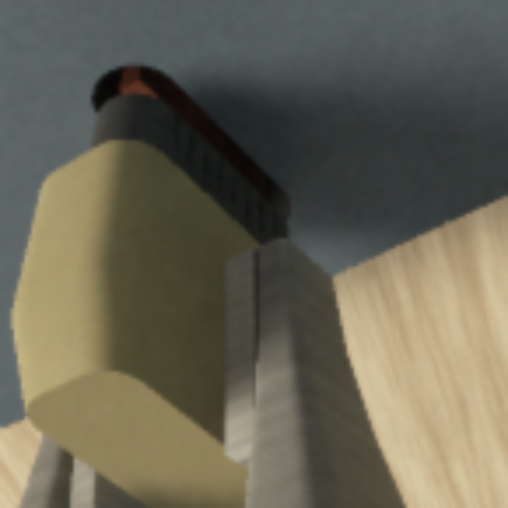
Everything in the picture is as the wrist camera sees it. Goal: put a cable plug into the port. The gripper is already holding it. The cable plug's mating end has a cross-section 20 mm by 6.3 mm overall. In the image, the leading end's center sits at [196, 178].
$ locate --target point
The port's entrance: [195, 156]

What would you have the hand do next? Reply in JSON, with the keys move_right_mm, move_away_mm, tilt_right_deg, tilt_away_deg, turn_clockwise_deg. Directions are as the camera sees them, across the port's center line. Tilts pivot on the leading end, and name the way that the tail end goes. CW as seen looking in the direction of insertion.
{"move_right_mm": -0.3, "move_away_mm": -0.3, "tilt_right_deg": 0, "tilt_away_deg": 0, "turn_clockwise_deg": 0}
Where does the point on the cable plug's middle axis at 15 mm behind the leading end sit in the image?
[182, 332]
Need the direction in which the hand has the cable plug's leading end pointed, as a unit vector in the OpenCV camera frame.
[0.05, -0.65, 0.75]
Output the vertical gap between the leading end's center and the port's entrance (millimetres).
2.2
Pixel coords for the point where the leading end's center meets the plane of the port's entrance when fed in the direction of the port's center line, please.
[198, 159]
